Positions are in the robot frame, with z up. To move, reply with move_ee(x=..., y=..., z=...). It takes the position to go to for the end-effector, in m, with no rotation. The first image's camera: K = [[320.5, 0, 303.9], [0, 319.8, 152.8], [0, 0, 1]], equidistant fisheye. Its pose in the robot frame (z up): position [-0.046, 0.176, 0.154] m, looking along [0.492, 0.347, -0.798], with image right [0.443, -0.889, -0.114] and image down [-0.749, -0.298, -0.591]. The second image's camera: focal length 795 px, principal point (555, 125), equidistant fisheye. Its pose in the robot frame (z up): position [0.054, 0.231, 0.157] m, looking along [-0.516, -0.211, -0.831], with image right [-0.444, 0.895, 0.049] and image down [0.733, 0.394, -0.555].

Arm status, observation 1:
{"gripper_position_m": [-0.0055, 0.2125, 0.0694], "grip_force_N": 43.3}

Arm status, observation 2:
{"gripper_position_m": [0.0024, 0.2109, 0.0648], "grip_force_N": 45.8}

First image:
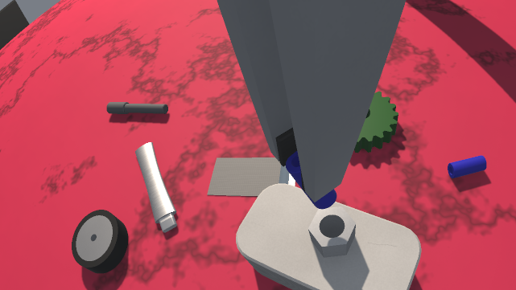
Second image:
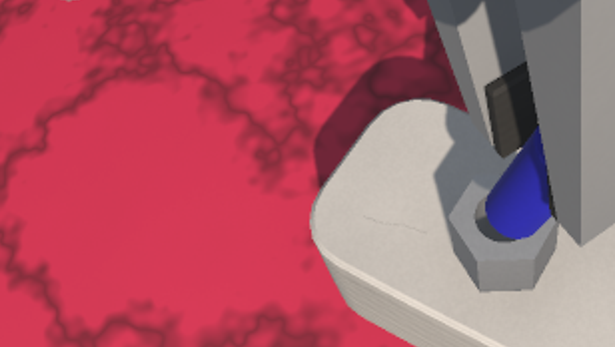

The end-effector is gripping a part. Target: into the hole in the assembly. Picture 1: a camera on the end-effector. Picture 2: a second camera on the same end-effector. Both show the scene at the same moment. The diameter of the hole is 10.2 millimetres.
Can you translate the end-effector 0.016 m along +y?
move_ee(x=0.0024, y=0.2269, z=0.0648)
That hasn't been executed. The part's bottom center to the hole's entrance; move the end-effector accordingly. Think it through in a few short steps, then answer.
Now at [0.0024, 0.2109, 0.0648]
Move by [-0.0043, -0.0043, -0.0134]
x: 0.0024 - 0.0043 = -0.0019
y: 0.2109 - 0.0043 = 0.2066
z: 0.0648 - 0.0134 = 0.0514
Final answer: move_ee(x=-0.0019, y=0.2066, z=0.0514)
